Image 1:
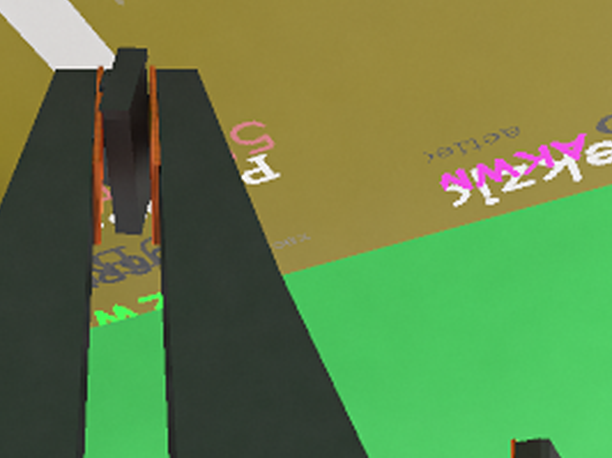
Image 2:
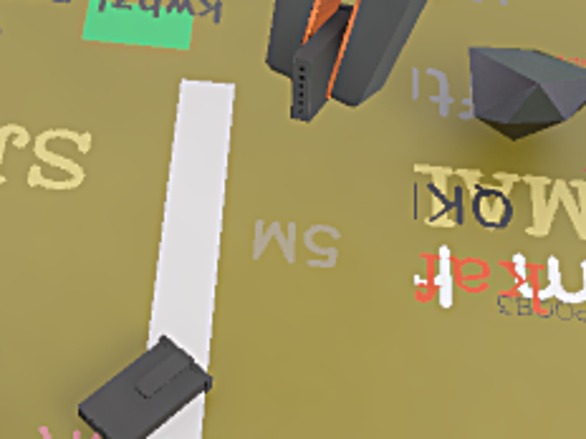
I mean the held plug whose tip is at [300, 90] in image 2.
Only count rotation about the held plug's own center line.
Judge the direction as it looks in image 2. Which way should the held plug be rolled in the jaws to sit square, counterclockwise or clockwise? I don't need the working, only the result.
clockwise
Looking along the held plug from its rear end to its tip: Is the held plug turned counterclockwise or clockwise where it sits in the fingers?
clockwise
